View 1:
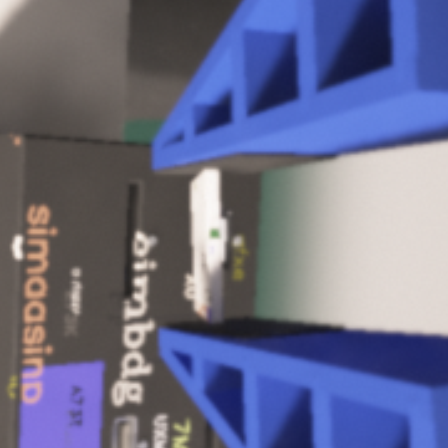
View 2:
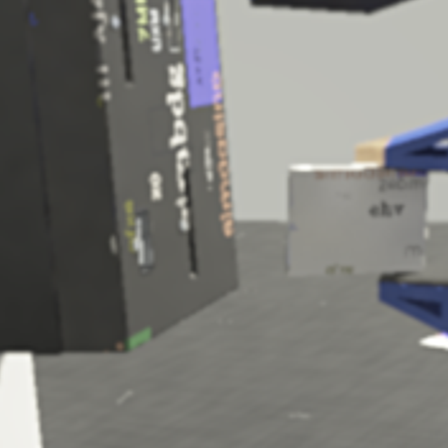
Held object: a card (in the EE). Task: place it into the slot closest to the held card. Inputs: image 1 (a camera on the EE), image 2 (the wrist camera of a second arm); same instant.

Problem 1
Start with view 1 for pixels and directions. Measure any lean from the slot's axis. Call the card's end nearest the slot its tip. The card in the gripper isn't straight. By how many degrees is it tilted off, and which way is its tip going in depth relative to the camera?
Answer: 34°, tip away from the camera
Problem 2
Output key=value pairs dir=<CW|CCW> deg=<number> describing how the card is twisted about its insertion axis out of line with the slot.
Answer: dir=CCW deg=3
